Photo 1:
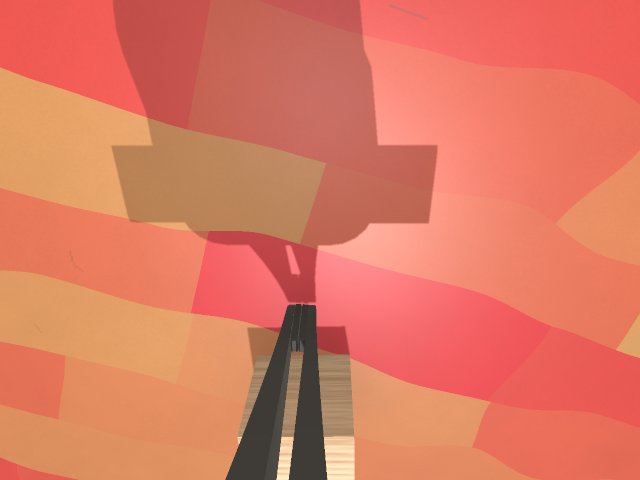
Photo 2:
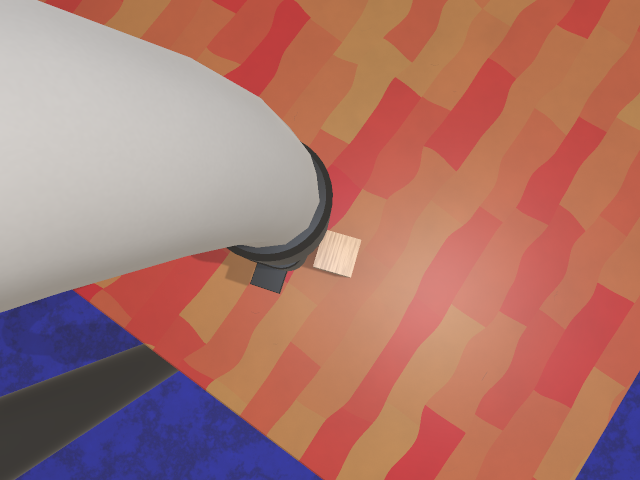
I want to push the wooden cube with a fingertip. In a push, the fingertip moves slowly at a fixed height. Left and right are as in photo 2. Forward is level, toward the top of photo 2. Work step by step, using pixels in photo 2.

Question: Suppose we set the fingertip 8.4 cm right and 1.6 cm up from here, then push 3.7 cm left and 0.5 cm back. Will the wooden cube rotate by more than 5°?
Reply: Center of mass: (336, 254)
Path: (383, 240) to (343, 245)
Looking along the push, its line passes 0.7 cm right of the center of mass.
Pushing on the right turns it counterclockwise.
Answer: Yes.
